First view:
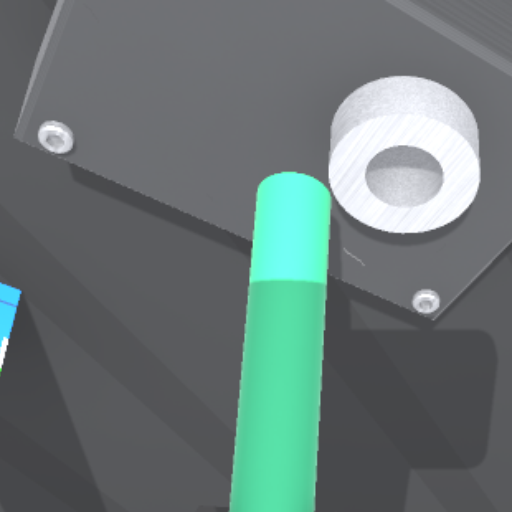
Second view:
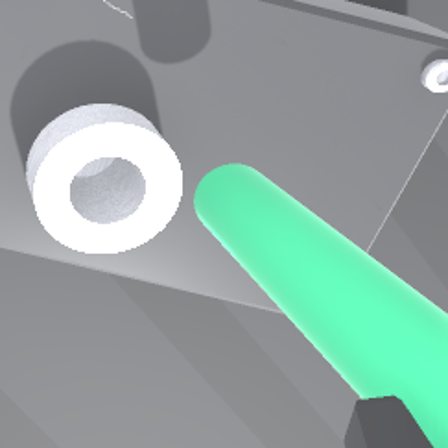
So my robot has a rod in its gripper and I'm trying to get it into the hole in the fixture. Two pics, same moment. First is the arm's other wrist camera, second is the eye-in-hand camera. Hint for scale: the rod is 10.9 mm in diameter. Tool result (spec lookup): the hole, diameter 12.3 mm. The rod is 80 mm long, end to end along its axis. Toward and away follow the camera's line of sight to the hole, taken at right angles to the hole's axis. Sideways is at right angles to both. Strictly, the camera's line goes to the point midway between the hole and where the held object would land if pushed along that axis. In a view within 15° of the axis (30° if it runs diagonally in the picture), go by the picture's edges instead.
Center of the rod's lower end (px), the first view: (294, 197)
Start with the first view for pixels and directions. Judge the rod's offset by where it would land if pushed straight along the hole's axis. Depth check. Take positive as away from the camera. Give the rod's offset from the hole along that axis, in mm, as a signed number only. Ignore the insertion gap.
-1
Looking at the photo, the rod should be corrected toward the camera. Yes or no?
No
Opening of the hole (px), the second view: (107, 190)
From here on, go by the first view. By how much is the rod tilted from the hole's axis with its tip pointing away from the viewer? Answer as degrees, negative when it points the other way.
-8
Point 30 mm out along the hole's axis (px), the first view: (403, 326)
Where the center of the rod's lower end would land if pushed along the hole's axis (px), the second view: (213, 176)
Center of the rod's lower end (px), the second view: (231, 198)
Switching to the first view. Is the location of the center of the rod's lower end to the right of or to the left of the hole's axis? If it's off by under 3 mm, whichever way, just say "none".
Left
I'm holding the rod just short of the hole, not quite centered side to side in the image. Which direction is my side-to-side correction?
Rightward.
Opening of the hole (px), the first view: (404, 177)
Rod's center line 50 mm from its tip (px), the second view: (445, 394)
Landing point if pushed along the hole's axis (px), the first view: (297, 162)
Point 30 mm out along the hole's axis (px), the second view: (164, 301)
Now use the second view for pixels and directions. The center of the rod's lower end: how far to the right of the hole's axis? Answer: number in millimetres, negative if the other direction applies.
15
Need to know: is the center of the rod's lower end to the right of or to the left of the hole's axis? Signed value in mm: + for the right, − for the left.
15
